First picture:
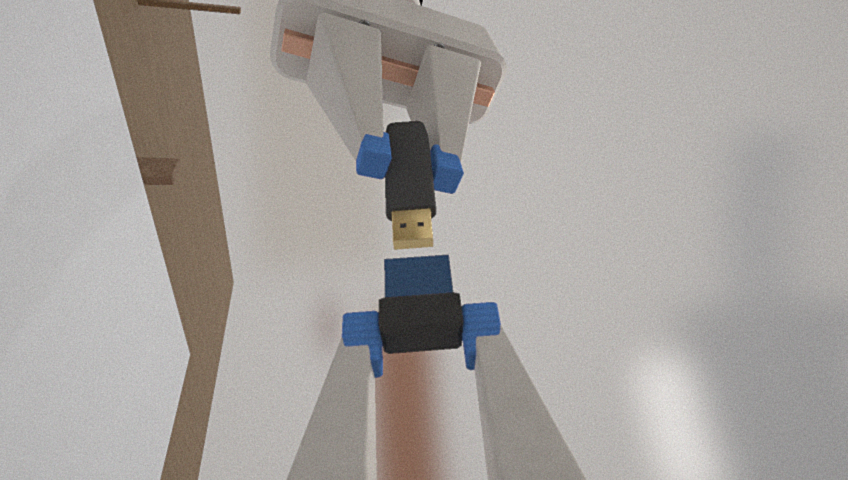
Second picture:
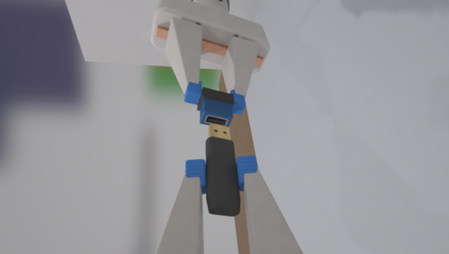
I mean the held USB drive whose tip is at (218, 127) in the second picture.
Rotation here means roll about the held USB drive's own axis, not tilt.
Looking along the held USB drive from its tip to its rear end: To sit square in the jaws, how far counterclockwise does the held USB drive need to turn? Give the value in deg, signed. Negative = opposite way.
-22
